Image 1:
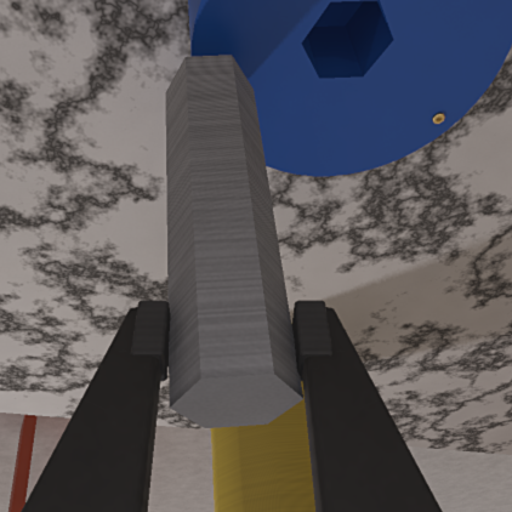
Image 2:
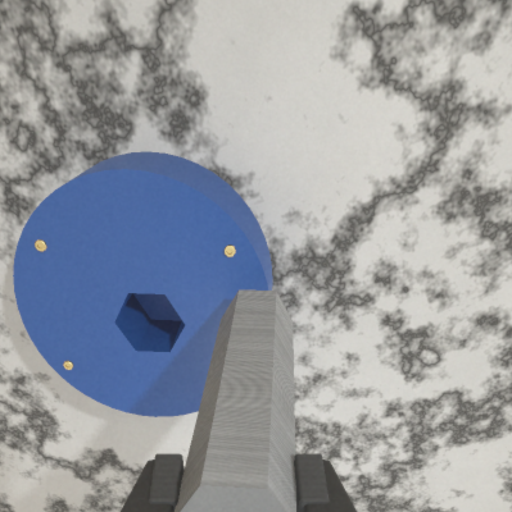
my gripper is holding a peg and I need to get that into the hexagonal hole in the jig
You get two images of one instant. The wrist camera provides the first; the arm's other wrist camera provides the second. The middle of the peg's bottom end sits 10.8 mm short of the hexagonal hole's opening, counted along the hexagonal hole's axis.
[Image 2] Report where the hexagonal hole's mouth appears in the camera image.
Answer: (149, 323)
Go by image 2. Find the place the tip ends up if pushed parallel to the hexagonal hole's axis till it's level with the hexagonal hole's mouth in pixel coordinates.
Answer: (258, 308)
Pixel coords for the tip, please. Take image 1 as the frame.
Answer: (209, 91)
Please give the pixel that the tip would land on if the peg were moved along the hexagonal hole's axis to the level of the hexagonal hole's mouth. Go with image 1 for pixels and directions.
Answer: (207, 70)
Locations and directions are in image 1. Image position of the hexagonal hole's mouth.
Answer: (347, 41)
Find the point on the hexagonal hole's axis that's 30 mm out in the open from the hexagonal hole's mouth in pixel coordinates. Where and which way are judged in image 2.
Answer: (132, 360)
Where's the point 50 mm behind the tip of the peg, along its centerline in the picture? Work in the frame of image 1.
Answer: (220, 211)
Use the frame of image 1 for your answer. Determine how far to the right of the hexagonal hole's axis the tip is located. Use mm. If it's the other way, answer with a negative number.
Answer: -43.6
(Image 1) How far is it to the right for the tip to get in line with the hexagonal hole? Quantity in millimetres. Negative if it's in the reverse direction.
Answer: 43.6
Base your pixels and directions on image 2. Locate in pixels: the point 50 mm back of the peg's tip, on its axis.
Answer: (248, 393)
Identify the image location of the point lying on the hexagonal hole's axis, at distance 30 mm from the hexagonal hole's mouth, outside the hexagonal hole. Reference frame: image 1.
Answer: (368, 101)
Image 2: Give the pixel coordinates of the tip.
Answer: (256, 320)
